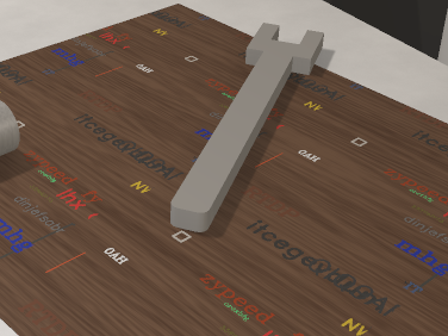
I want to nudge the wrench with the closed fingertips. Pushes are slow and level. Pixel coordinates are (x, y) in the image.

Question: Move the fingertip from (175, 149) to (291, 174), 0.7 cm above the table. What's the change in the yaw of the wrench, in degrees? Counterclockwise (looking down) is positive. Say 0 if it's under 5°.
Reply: 27
